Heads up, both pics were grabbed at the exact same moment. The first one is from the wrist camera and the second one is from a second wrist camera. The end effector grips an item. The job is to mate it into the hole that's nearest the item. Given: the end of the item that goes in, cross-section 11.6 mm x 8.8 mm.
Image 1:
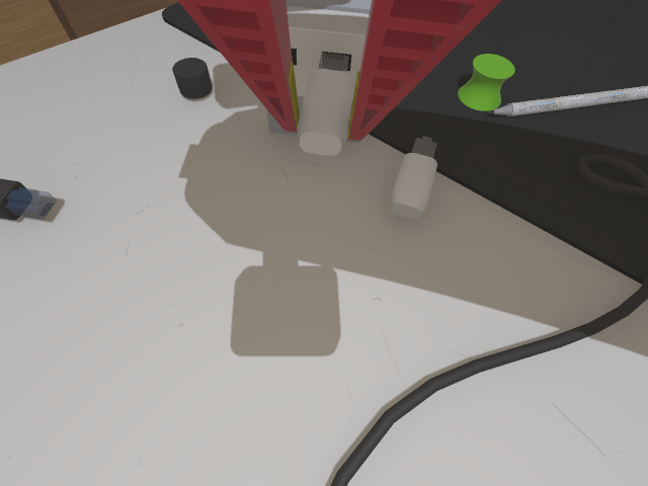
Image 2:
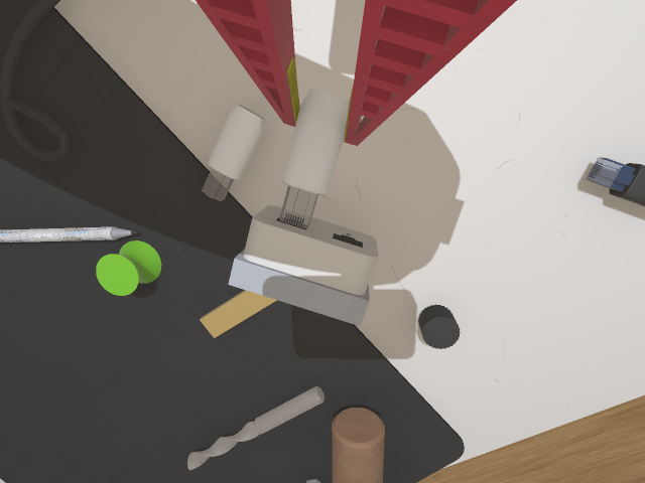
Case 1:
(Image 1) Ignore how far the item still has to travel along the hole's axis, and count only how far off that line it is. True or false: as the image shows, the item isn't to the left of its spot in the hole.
False
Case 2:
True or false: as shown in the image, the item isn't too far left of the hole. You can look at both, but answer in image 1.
False
